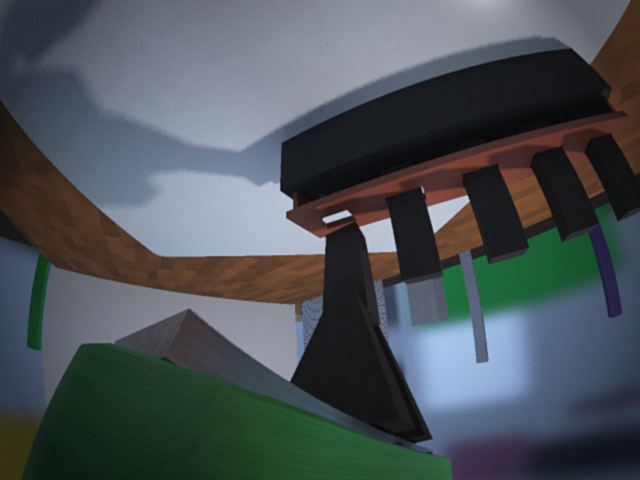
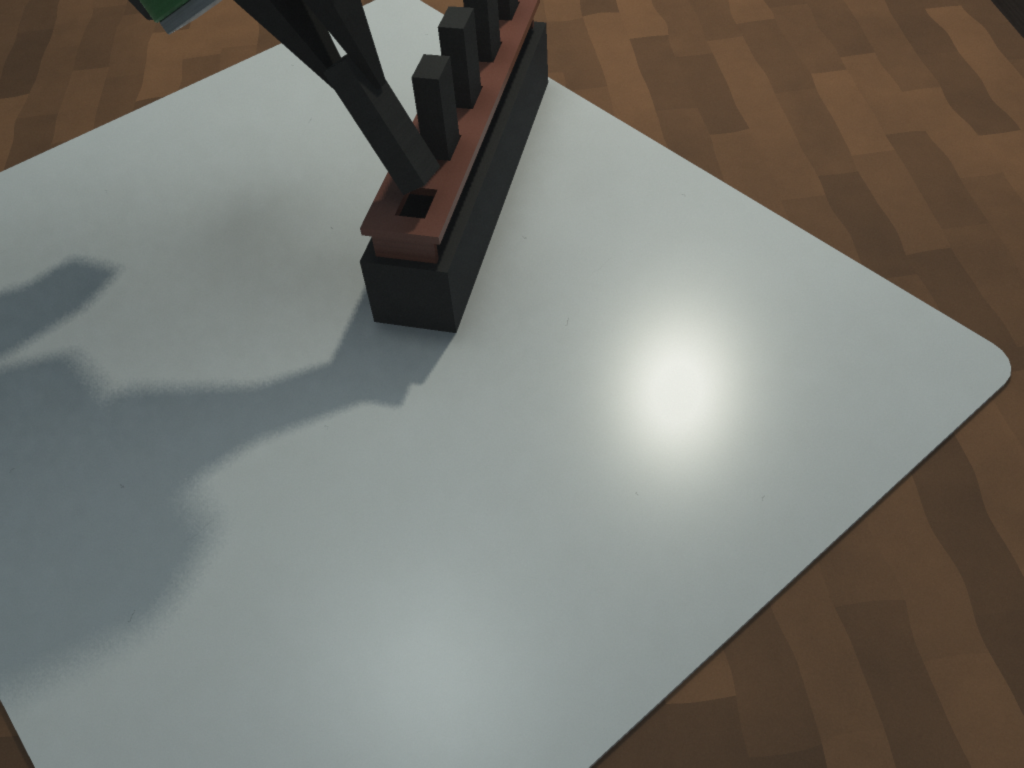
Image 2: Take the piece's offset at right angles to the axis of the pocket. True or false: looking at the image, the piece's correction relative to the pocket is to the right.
False
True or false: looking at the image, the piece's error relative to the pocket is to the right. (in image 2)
True
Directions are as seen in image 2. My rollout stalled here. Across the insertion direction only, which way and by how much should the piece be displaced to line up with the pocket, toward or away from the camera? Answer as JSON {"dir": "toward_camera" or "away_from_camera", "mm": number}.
{"dir": "toward_camera", "mm": 1.9}
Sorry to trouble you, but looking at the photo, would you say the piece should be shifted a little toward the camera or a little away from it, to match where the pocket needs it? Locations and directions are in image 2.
toward
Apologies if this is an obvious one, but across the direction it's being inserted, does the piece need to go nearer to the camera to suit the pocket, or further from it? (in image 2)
nearer
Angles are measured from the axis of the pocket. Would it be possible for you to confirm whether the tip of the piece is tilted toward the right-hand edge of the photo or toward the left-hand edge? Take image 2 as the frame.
It is tilted toward the right-hand edge.
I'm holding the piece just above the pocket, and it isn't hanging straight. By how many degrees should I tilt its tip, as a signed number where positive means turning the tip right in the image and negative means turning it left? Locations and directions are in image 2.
-23°
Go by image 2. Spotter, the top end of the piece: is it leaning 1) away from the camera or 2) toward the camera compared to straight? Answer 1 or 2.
1
